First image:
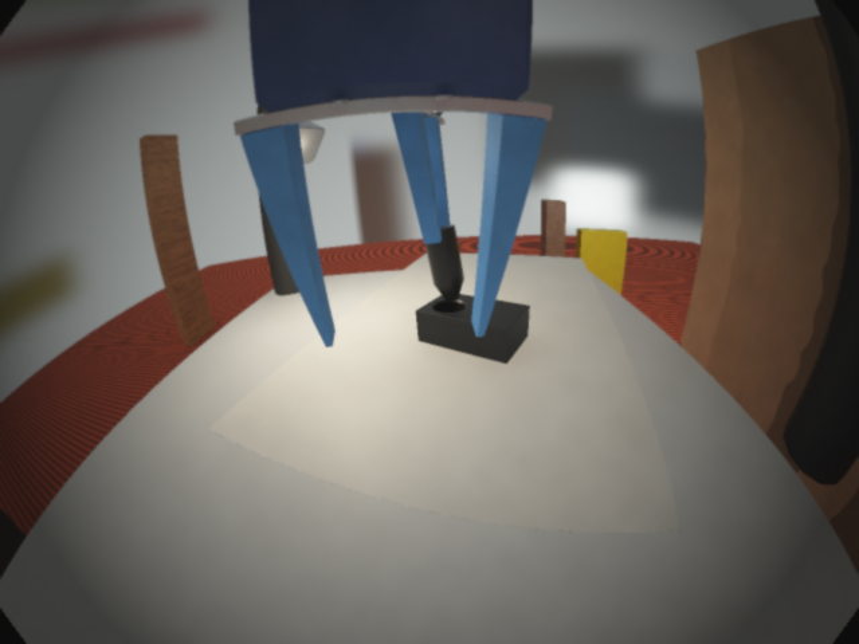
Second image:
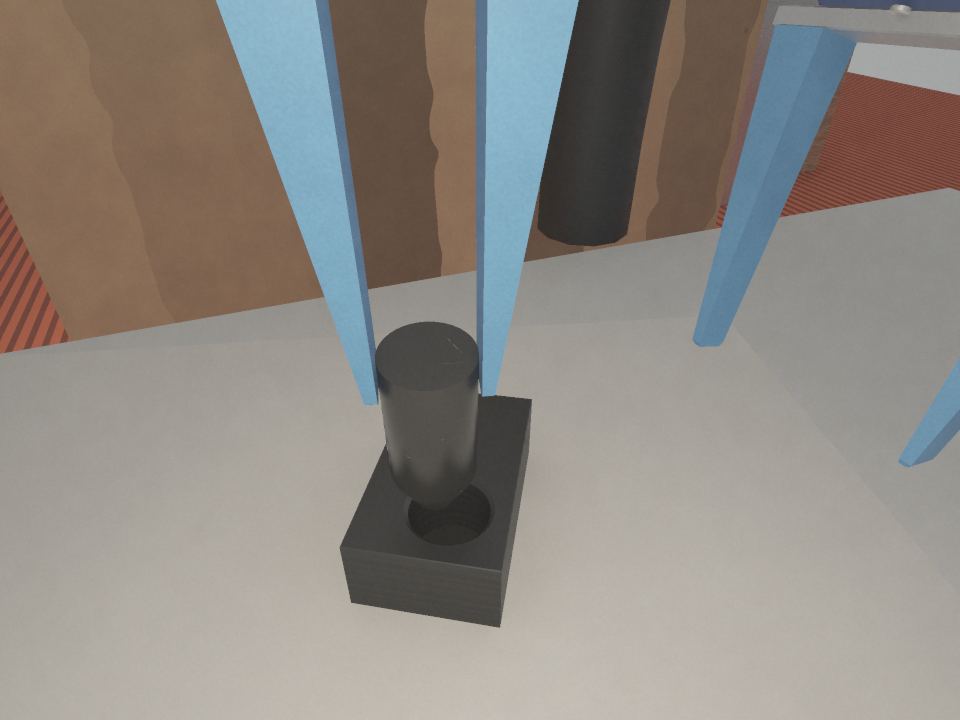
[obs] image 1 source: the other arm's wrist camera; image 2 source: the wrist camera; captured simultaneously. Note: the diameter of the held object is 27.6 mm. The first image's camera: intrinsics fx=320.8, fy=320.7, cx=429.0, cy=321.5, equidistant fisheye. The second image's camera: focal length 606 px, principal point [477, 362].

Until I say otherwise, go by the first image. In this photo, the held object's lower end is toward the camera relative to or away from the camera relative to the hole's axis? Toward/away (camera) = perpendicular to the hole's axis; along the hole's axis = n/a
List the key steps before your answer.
The first image: lower end at [452, 298], hole at [449, 305]
The second image: lower end at [435, 495], hole at [449, 507]
Let g be the gap along the axis, d the offset away from the first image's camera, and s the offset to the right in the first image
s ≈ 2.5 mm
In the first image it looks 6.4 mm out along the axis: 0.93 g + 0.38 d = 6.4
In the second image it looks -4.5 mm across the axis (right is positive): -0.96 d - 0.29 s = -4.5
Solving: g = 5.3 mm, d = 3.9 mm
So: away

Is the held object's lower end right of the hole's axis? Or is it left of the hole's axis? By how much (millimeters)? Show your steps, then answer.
Lower end at [452, 298], hole at [449, 305]
Gap along the axis ≈ 5.3 mm
Pushed straight in, it lands at [452, 304]
Its miss has a component of 2.9 px right
Scale that way ≈ 1.12 px/mm
Offset = 2.9 / 1.12 = 2.6 mm
So: right, 2.6 mm

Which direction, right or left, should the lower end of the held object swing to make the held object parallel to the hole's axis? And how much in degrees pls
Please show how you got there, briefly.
Lower end at [452, 298]
50 mm back along its center line: [441, 243]
If it were straight, that would be at [449, 243]
The difference has a component of 7.5 px left
At about 1.19 px/mm, that's 7.5 / 1.19 = 6.3 mm
Its top leans asin(6.3 / 50) = 7° that way, so its lower end points right
So: left, 7 deg

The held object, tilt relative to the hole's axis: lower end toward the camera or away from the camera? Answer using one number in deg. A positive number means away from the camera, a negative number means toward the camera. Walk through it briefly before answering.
If it were straight, the held object would be seen about 69° from end-on
It's seen about 71° from end-on
Its top leans 71 - 69 = 2° away from the camera, so its lower end points toward the camera
So: -2
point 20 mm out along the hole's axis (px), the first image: [448, 284]
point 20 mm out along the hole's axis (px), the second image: [447, 465]
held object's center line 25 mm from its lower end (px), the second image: [432, 447]
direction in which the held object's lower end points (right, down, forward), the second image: [-0.01, 0.74, 0.68]
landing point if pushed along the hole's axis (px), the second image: [436, 505]
